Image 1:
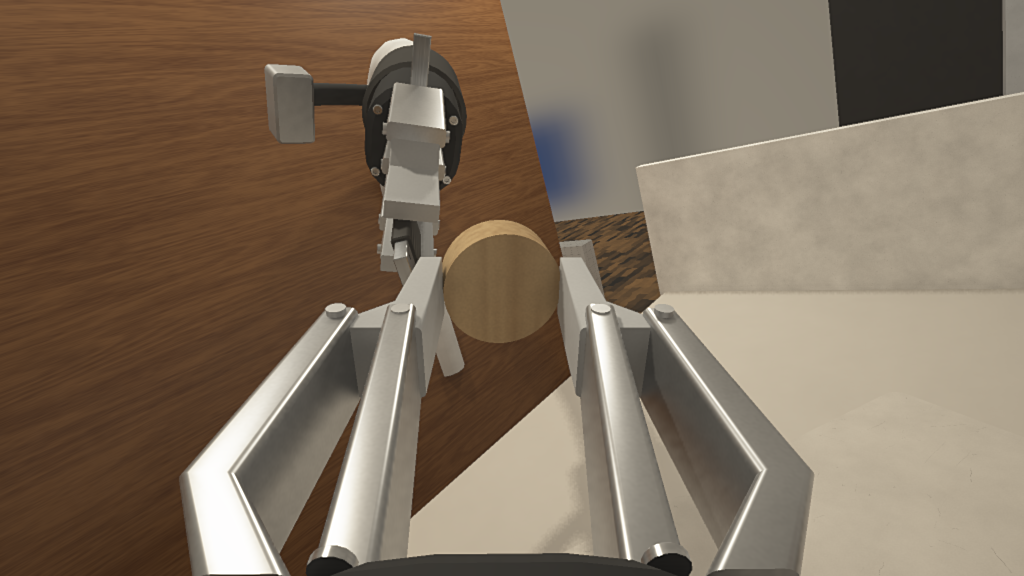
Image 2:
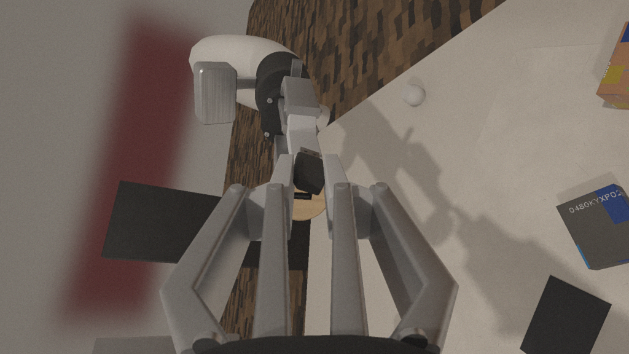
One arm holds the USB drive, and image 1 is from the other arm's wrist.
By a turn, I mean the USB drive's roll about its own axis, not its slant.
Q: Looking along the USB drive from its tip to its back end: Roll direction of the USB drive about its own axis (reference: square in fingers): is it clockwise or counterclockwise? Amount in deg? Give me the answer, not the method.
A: Counterclockwise, 20 deg
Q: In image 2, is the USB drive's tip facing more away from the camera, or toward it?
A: Away
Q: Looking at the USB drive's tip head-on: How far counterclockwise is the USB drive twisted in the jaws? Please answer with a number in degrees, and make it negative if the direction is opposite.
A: 20
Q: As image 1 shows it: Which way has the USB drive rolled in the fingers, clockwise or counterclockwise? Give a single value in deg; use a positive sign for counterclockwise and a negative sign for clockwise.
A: 20
